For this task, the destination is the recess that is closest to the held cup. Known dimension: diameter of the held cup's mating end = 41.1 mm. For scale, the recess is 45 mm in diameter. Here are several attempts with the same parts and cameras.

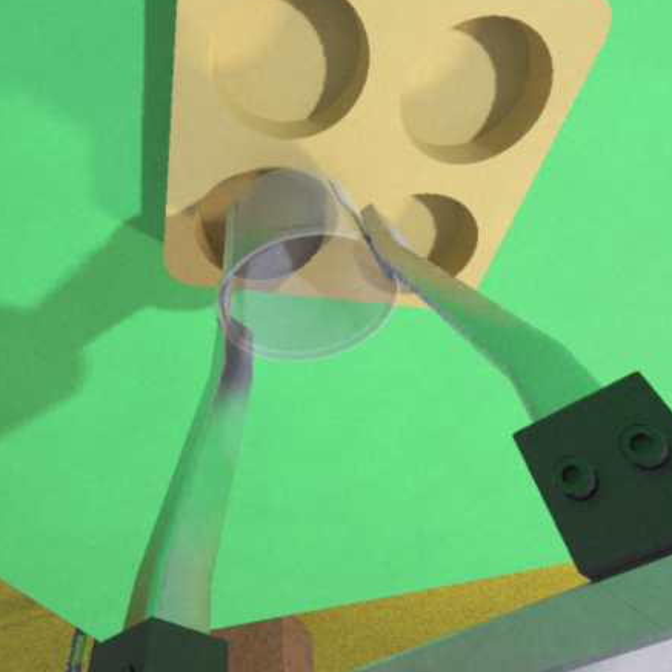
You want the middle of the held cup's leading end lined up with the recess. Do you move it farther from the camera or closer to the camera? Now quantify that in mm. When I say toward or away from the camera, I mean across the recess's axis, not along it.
farther, 6.8 mm
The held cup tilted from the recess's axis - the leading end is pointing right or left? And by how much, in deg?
left, 4°
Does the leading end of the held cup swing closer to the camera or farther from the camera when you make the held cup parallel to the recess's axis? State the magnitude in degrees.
farther, 5°
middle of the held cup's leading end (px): (290, 221)

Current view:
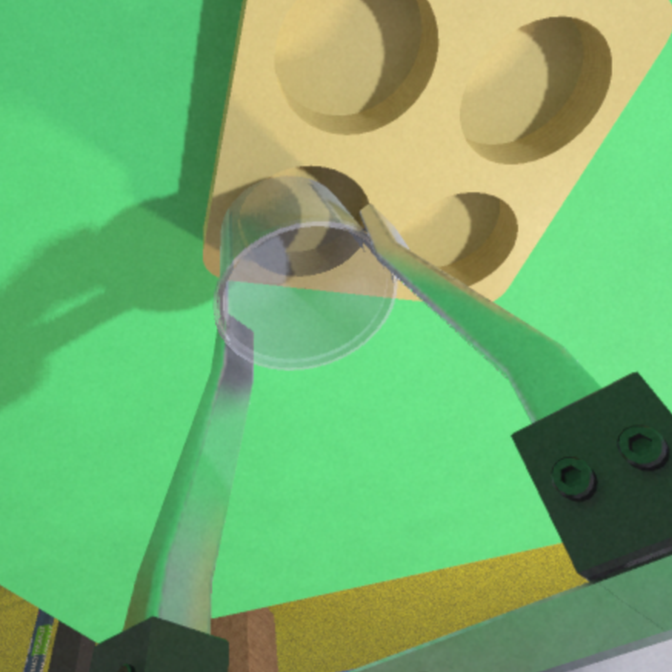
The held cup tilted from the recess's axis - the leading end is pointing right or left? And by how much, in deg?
left, 6°
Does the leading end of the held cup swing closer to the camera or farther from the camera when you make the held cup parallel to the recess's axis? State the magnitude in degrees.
closer, 4°
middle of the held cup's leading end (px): (283, 233)

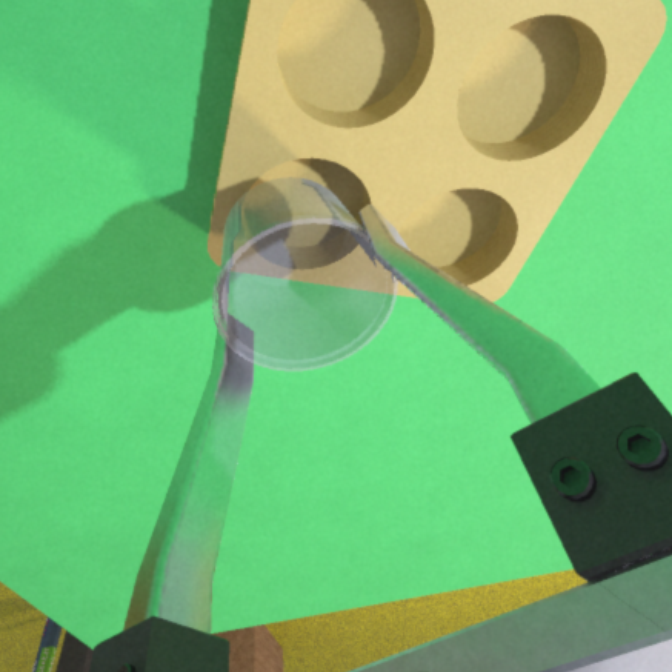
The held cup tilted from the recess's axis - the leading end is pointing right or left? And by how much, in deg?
left, 6°
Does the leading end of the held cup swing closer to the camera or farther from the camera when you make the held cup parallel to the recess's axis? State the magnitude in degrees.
closer, 4°
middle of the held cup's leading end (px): (286, 235)

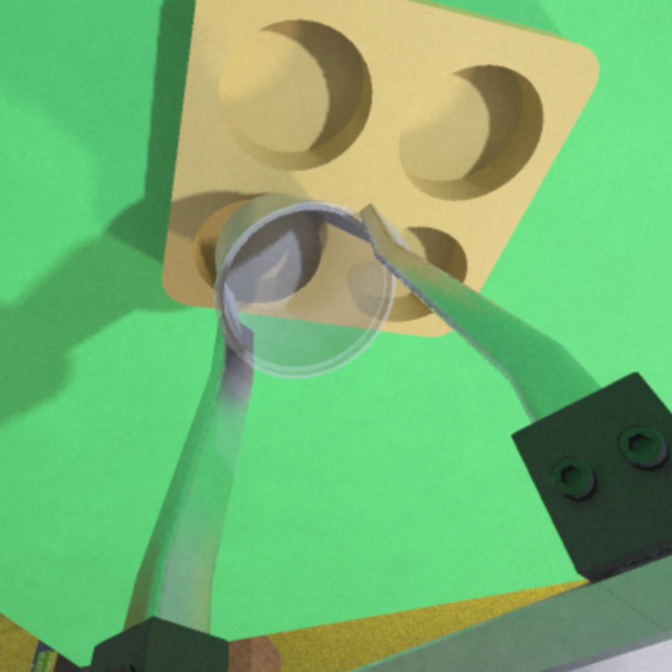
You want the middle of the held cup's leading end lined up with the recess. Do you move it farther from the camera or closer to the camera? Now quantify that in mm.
farther, 5.5 mm
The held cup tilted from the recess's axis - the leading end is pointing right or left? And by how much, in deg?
left, 12°
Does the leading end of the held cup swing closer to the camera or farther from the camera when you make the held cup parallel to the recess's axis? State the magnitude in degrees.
closer, 18°
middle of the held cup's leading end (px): (277, 253)

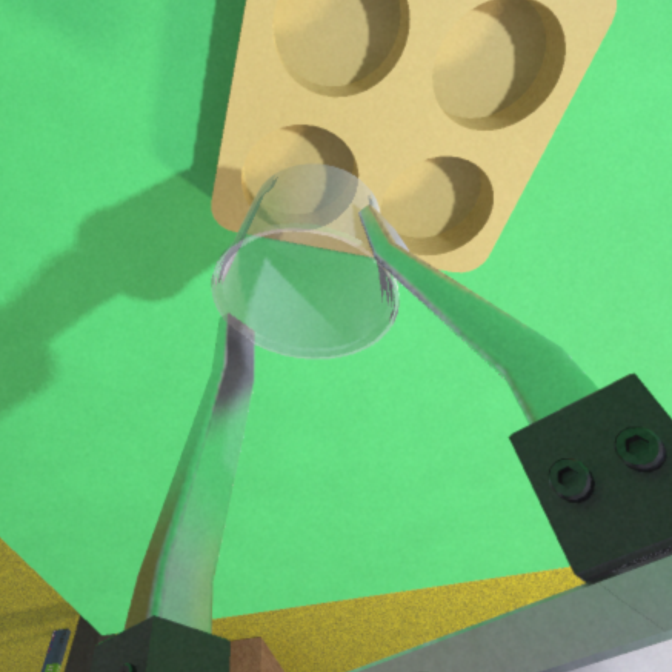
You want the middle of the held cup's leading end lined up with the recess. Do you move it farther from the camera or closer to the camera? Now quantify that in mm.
farther, 2.6 mm
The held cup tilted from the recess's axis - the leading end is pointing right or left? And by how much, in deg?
right, 10°
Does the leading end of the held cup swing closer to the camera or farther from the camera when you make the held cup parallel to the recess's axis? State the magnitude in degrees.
farther, 7°
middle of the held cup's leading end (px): (315, 218)

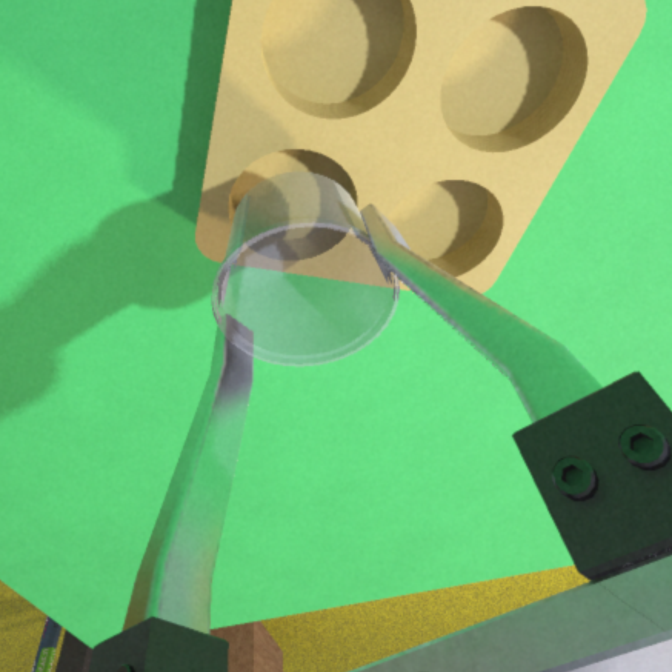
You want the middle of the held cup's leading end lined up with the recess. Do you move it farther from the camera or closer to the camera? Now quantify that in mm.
0.0 mm
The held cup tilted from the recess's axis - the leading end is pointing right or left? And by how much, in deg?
0°
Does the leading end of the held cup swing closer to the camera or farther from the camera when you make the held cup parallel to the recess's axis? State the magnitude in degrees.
0°
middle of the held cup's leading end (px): (296, 228)

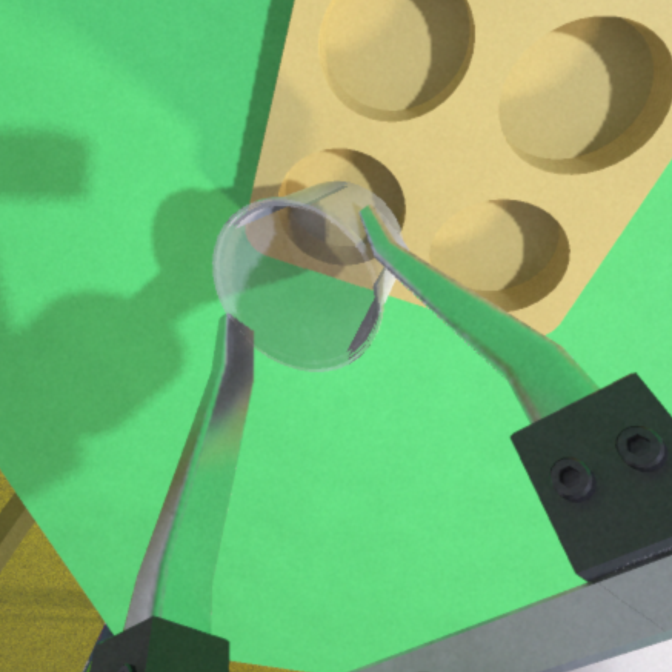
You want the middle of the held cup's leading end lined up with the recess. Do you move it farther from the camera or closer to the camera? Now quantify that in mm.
closer, 3.3 mm
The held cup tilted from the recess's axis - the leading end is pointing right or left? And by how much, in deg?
right, 16°
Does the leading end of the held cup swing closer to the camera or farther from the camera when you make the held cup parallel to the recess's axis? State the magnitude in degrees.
closer, 3°
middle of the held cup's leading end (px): (341, 242)

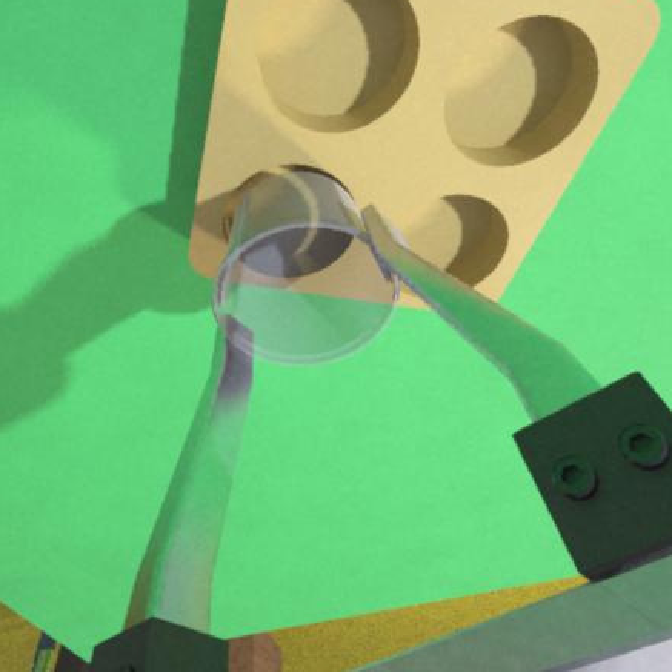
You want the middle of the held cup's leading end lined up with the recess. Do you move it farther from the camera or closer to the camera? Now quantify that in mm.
farther, 0.7 mm
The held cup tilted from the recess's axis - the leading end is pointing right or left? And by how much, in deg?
0°
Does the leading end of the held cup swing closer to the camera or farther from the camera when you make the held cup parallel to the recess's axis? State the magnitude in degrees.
0°
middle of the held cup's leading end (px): (296, 228)
